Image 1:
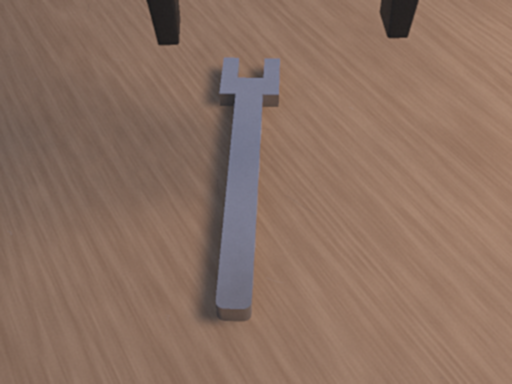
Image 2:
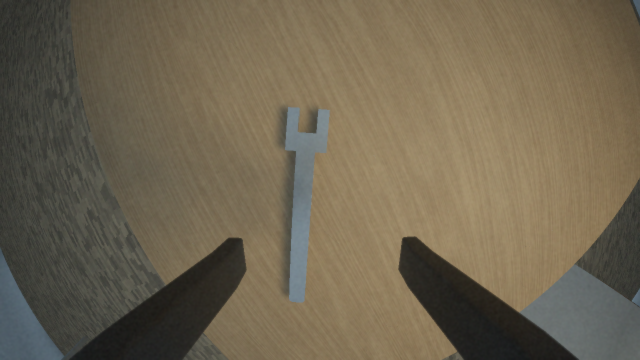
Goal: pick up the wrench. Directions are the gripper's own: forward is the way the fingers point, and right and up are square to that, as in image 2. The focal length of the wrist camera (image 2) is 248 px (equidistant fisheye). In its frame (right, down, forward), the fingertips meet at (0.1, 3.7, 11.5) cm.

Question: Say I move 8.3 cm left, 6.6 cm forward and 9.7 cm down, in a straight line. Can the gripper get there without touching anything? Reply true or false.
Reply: true

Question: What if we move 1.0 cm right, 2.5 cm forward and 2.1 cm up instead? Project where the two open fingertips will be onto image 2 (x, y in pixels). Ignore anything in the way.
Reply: (271, 200) and (407, 199)

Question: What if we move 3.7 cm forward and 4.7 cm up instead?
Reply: (257, 152) and (387, 152)

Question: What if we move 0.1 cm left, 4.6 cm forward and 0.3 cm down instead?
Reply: (263, 227) and (378, 226)

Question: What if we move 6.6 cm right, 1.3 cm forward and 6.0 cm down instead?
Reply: (365, 325) and (468, 310)

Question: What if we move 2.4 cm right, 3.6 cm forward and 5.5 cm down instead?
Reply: (302, 300) and (408, 295)

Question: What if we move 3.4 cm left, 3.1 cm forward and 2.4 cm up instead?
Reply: (205, 193) and (330, 193)

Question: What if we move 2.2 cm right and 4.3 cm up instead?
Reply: (283, 168) and (449, 168)

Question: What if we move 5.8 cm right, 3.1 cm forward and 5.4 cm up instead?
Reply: (357, 141) and (474, 145)
